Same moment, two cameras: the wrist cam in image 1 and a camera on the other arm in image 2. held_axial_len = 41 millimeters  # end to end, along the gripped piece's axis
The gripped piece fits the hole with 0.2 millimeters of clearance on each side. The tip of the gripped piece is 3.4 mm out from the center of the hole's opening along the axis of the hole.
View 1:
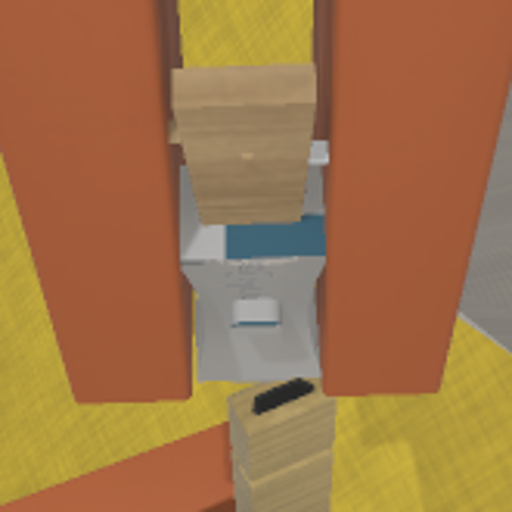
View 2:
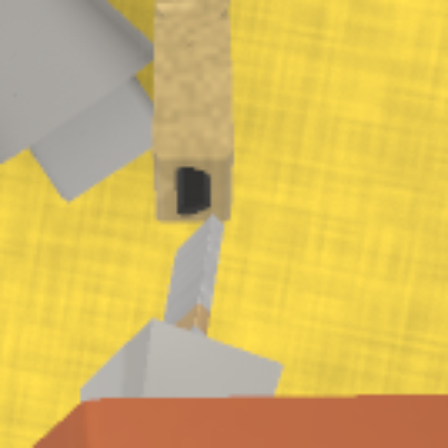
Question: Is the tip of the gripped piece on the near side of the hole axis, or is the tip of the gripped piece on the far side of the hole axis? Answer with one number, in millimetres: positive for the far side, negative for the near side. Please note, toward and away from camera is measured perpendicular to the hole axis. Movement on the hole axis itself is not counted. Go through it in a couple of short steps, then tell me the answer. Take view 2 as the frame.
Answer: View 2: leading end at (202, 235), hole at (193, 191)
View 1: leading end at (260, 376), hole at (281, 395)
Let g be the gap along the axis, d the offset away from view 2's camera, and s the offset to the right in view 2
s ≈ 0.5 mm
In view 2 it looks 2.3 mm out along the axis: 0.89 g + 0.45 d = 2.3
In view 1 it looks -1.8 mm across the axis (right is positive): 0.9 d - 0.43 s = -1.8
Solving: g = 3.5 mm, d = -1.8 mm
Answer: -1.8

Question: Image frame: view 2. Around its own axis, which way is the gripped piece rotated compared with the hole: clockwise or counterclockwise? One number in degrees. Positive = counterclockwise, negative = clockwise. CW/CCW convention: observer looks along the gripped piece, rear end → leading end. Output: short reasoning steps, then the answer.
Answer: Across its leading end, its midline runs from (193, 232) to (210, 238)
Matched to the hole, that would run from (193, 234) to (211, 236)
So it's rolled about 24° clockwise
Answer: -24

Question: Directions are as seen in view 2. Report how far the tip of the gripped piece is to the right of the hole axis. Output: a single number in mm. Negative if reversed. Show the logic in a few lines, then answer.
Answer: Leading end at (202, 235), hole at (193, 191)
Gap along the axis ≈ 3.4 mm
Pushed straight in, it lands at (201, 177)
Its miss has a component of 8.2 px right
Scale that way ≈ 18.09 px/mm
Offset = 8.2 / 18.09 = 0.5 mm
Answer: +0.5
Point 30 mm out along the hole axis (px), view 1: (279, 152)
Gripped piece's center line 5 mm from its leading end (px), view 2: (187, 323)
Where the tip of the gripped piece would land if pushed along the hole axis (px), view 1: (261, 398)

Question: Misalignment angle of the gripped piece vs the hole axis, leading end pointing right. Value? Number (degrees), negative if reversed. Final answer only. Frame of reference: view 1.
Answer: 0

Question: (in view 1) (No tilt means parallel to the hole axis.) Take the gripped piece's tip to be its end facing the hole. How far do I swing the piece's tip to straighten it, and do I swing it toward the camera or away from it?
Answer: 10°, toward the camera

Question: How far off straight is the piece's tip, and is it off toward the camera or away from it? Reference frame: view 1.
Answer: 10°, away from the camera
